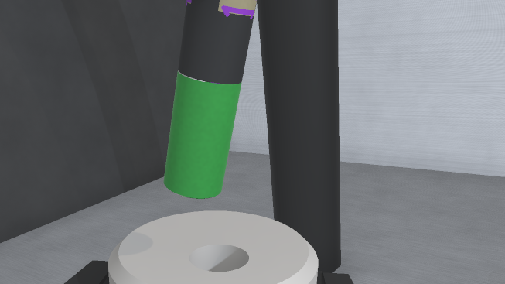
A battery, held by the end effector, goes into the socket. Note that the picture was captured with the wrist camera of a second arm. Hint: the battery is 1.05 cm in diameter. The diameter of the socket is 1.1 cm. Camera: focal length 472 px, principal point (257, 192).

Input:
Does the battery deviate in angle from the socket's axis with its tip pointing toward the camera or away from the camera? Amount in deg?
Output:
6° away
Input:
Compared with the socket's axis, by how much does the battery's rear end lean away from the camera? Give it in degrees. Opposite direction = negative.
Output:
-6
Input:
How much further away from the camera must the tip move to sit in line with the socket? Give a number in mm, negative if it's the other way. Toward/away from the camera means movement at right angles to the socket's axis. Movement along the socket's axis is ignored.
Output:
-3.2
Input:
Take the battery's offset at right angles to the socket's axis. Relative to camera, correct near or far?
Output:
Near
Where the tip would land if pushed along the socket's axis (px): (193, 249)
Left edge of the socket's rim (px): (189, 257)
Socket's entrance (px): (219, 257)
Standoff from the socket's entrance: 12.6 mm
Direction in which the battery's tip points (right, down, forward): [-0.20, 0.89, 0.41]
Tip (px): (192, 186)
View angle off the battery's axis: 65°
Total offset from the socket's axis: 5.8 mm
